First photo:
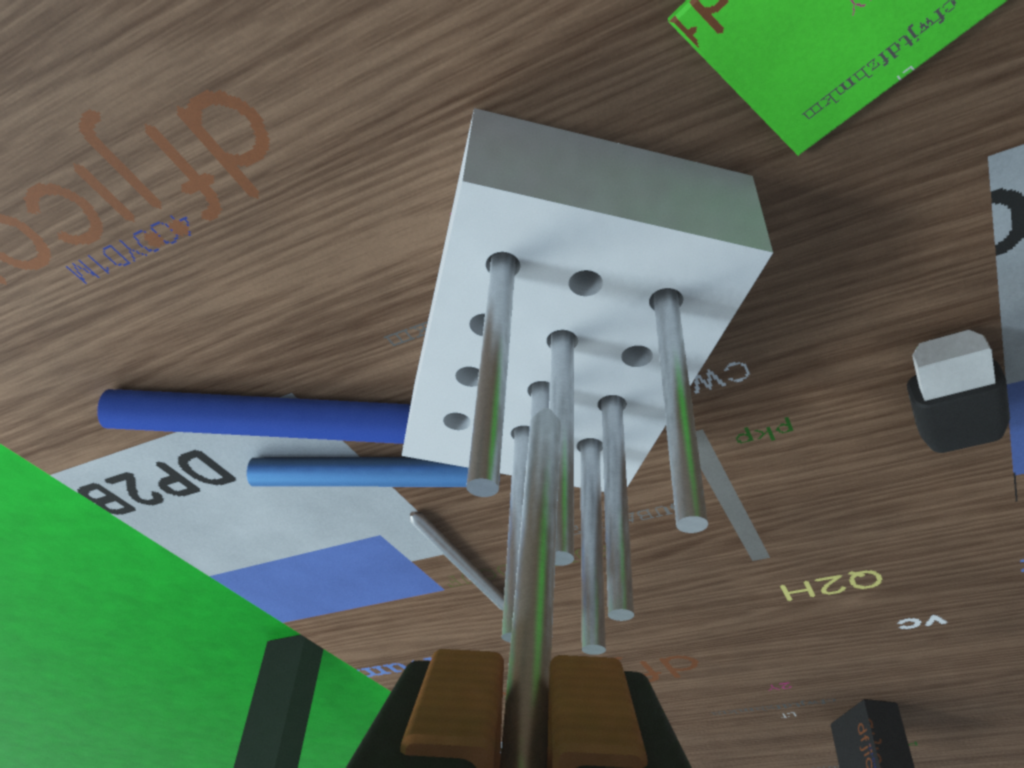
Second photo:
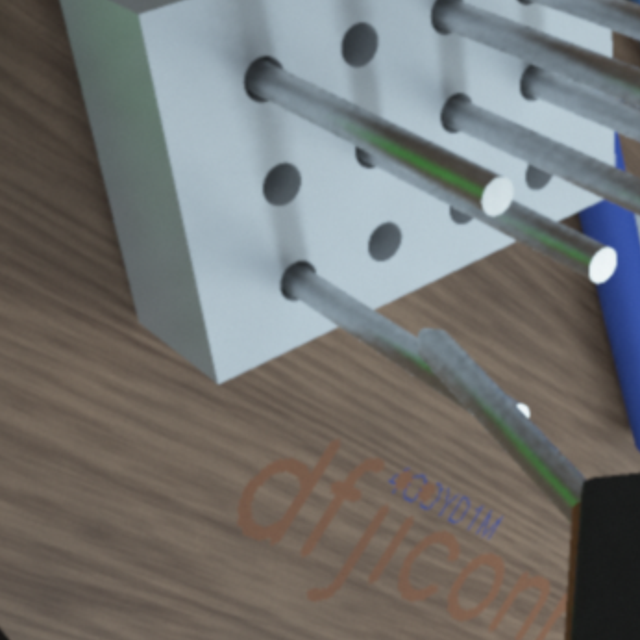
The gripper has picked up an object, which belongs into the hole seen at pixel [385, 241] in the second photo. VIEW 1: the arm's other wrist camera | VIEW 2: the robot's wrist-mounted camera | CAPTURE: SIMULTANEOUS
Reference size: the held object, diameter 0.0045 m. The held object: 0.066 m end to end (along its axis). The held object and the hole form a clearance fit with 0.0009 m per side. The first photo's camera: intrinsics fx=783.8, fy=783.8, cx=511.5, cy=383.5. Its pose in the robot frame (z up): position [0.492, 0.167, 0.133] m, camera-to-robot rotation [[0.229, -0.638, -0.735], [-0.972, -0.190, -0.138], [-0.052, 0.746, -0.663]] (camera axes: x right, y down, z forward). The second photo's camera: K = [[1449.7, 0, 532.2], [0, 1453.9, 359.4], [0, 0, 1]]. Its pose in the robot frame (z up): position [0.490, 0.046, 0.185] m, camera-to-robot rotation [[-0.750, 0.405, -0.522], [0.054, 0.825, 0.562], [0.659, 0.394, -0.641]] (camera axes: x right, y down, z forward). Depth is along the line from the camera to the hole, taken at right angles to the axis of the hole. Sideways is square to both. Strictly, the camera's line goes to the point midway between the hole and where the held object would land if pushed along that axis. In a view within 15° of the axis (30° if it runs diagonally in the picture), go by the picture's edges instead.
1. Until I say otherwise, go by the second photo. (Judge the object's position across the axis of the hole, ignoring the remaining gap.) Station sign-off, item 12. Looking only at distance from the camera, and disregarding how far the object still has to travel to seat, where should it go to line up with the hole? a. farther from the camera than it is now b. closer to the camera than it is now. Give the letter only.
a
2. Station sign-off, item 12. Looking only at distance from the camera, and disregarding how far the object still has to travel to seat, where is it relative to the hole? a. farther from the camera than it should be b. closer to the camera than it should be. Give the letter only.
b
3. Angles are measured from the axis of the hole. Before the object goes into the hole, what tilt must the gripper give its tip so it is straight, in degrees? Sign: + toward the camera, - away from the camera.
+4°
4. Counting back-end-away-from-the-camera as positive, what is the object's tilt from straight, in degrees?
-4 degrees
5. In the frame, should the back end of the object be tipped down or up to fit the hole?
up
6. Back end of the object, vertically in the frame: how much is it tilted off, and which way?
10°, down
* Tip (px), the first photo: [546, 412]
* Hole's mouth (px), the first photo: [485, 325]
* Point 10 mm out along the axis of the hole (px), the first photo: [481, 362]
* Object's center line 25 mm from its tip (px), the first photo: [537, 539]
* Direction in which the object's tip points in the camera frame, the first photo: [0.08, -0.61, 0.79]
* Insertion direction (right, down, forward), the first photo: [0.05, -0.75, 0.66]
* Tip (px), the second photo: [424, 334]
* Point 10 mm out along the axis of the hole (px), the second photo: [425, 265]
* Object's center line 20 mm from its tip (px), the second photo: [504, 421]
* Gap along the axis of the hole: 34.9 mm
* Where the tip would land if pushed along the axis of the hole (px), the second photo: [272, 239]
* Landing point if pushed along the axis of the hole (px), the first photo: [550, 262]
